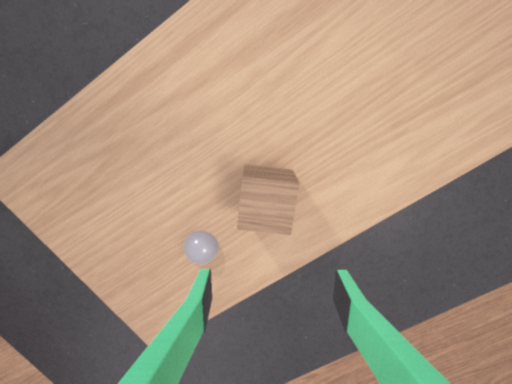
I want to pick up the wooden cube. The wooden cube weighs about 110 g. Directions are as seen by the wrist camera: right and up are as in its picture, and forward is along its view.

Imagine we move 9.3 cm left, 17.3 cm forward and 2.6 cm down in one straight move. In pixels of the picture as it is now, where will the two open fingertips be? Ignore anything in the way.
[153, 258] and [212, 259]

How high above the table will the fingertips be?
4.2 cm

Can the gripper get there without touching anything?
Yes.

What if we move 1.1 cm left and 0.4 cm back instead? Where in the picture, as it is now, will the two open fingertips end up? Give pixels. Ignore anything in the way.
[189, 286] and [315, 287]

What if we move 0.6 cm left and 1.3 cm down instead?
[201, 307] and [323, 308]
